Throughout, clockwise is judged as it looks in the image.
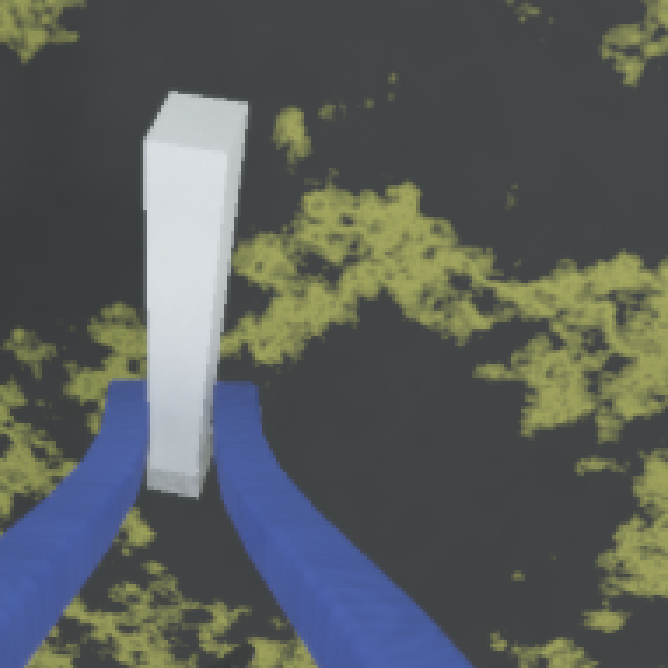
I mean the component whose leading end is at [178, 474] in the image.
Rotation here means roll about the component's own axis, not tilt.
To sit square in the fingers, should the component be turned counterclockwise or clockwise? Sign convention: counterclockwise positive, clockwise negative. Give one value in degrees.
12.3
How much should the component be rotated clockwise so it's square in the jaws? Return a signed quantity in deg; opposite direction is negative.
-12.3
